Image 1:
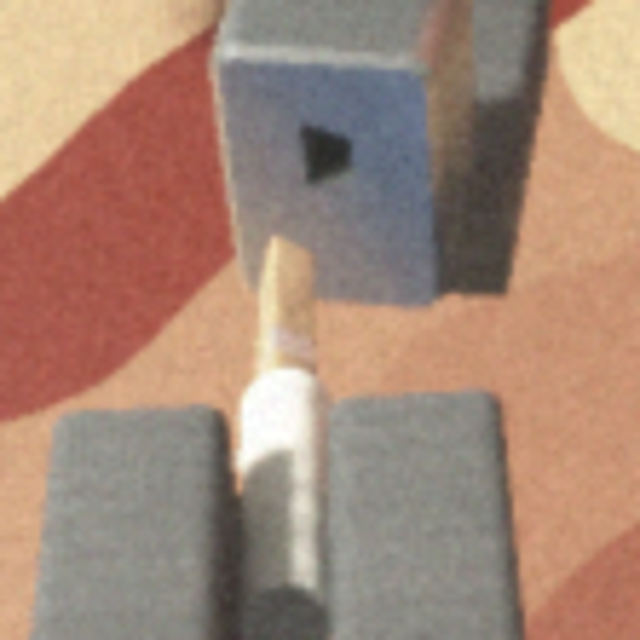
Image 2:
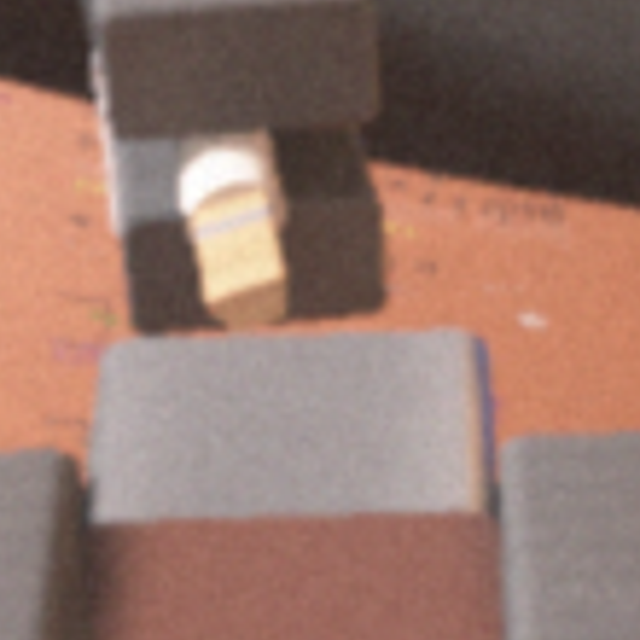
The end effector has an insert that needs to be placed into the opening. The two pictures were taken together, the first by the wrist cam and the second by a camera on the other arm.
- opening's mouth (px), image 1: (327, 158)
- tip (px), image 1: (287, 271)
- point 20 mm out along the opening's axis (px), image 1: (280, 341)
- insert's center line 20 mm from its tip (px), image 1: (287, 447)
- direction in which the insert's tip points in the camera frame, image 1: [-0.06, -0.68, 0.73]
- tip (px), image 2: (253, 306)
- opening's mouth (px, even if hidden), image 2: (254, 427)
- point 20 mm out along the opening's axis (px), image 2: (262, 259)
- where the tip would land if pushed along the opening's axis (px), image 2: (247, 419)
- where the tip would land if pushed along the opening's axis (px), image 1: (318, 153)
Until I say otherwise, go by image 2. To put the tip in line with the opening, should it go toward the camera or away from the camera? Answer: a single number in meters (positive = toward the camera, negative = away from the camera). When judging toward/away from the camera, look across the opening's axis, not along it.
-0.0007
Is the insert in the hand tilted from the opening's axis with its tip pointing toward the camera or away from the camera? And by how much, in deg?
11.8° toward
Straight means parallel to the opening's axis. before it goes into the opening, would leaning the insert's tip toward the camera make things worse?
yes
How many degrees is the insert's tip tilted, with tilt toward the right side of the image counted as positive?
5.9°
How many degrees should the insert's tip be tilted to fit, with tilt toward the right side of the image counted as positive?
-5.9°
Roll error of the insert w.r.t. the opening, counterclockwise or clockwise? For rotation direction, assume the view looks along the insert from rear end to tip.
clockwise
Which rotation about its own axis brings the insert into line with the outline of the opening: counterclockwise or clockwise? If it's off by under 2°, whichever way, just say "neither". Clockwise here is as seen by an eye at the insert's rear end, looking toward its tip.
counterclockwise
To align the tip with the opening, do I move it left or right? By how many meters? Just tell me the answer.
0.0005 m right
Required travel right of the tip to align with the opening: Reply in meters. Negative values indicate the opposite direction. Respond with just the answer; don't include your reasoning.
0.0005
